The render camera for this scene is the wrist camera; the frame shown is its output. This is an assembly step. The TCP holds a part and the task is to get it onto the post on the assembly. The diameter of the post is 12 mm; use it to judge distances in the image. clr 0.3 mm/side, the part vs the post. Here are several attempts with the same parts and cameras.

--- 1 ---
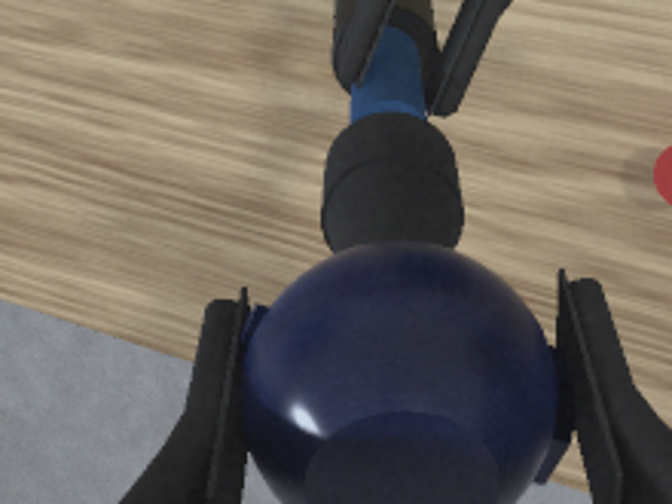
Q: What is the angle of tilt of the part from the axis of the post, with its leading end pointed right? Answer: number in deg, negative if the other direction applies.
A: 0
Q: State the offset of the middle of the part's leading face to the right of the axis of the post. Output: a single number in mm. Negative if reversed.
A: 0

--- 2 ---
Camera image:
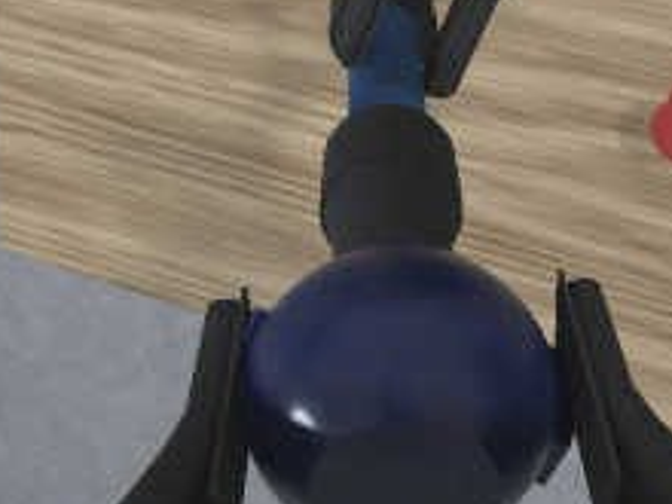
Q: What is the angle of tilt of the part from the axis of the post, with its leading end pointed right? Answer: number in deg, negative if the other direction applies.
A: 0
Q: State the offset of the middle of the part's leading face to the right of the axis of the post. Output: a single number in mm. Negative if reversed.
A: 0

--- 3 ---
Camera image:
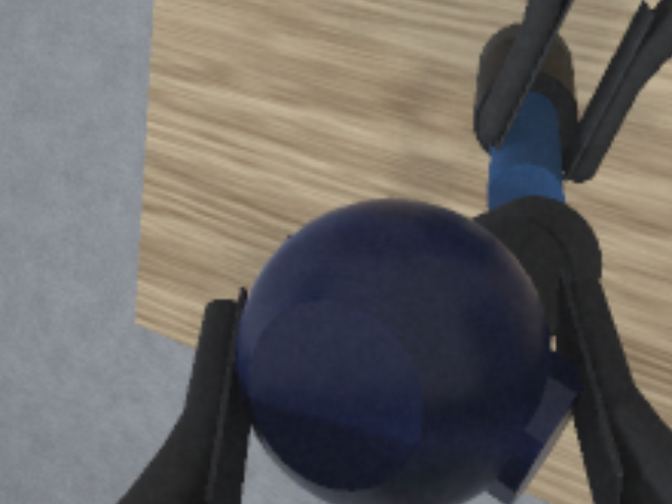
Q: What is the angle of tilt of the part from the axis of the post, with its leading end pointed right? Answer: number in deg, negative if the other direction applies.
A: 17
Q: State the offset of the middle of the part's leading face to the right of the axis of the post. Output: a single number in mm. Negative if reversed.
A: 2

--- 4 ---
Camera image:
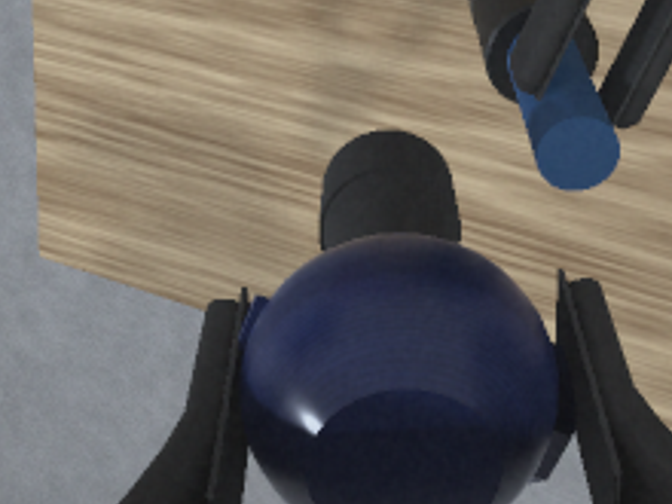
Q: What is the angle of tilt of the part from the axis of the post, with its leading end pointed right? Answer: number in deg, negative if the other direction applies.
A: -2
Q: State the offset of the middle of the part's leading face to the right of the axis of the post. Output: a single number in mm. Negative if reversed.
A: -27
